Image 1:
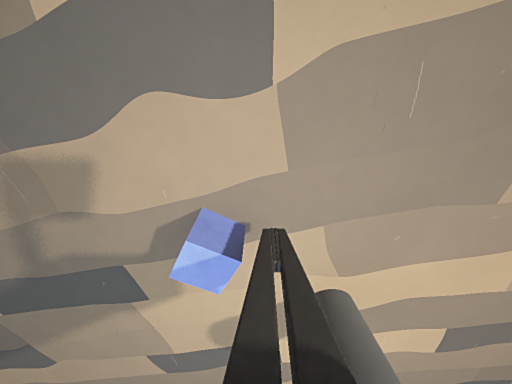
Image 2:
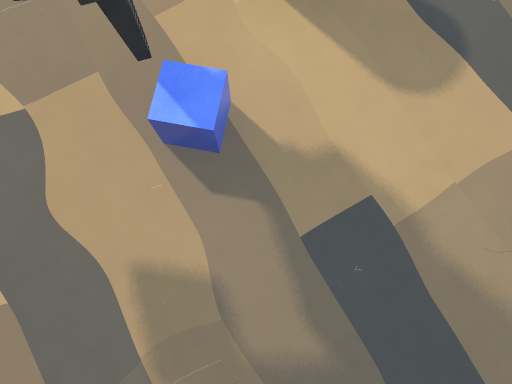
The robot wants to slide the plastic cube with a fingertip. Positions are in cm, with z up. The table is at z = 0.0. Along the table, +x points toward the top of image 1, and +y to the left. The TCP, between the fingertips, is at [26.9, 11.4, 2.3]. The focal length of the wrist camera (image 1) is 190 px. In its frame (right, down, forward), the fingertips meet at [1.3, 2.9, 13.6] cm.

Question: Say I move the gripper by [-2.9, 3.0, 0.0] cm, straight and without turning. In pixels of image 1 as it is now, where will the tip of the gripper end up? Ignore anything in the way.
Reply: [233, 260]

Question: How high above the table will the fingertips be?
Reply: 2.3 cm

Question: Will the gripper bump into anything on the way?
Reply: Yes.
